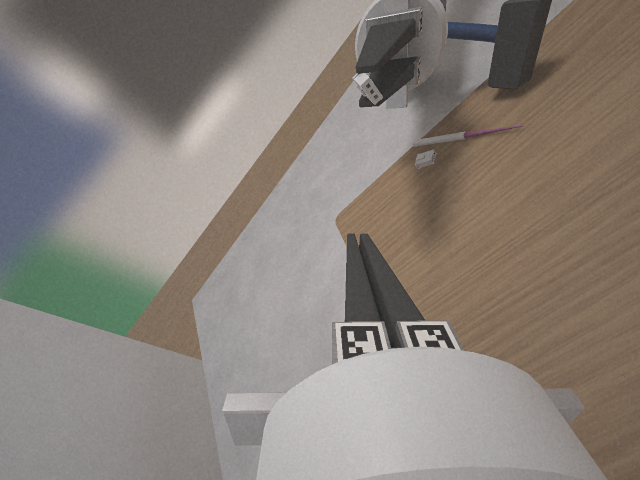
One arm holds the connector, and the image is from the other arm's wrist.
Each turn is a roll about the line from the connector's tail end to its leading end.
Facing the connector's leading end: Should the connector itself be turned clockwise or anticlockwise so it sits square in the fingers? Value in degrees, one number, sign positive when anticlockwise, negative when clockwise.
-31
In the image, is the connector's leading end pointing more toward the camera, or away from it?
Toward
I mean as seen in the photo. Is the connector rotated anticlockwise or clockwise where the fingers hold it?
Anticlockwise
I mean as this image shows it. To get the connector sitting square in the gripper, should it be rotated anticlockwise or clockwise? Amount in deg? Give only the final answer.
31° clockwise
